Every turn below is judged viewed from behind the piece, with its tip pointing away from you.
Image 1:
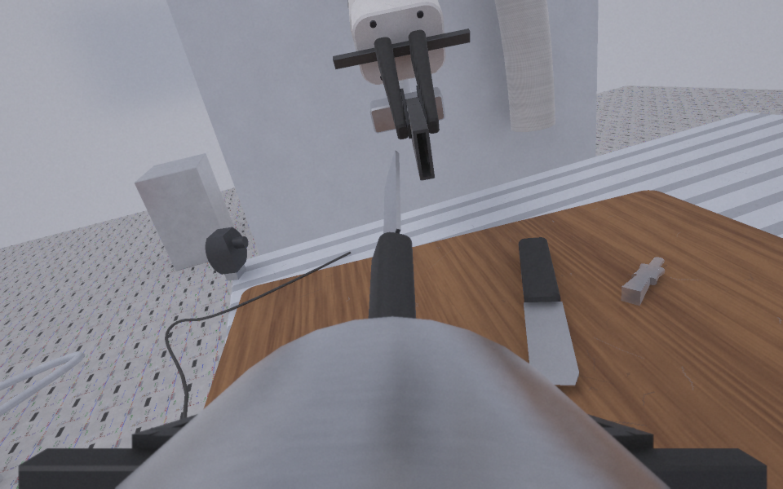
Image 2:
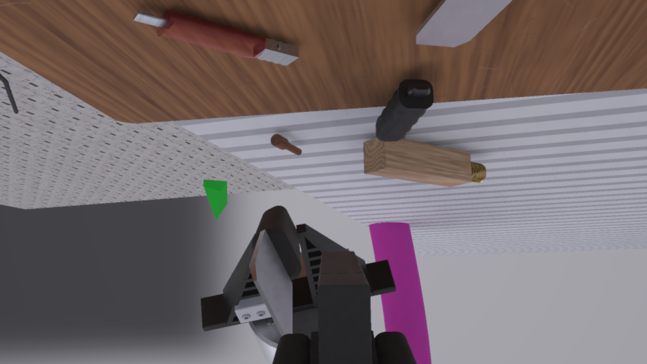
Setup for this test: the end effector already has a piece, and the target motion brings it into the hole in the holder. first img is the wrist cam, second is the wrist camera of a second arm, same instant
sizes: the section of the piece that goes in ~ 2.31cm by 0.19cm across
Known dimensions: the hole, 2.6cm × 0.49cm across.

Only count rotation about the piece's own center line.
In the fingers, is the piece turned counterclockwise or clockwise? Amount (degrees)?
clockwise, 15 deg
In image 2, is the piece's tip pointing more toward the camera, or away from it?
toward
